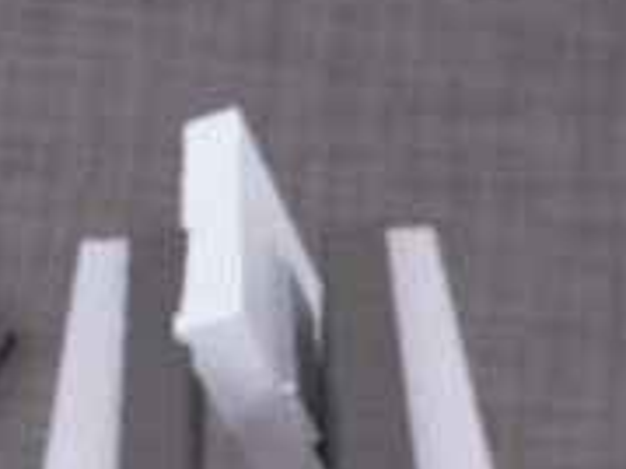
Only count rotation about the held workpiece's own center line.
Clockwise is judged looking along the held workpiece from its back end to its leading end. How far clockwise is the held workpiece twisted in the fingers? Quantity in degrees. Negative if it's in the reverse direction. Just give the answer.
-19
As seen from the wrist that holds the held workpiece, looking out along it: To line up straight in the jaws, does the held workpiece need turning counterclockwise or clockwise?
clockwise
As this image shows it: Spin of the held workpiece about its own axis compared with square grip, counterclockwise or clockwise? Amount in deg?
counterclockwise, 19 degrees
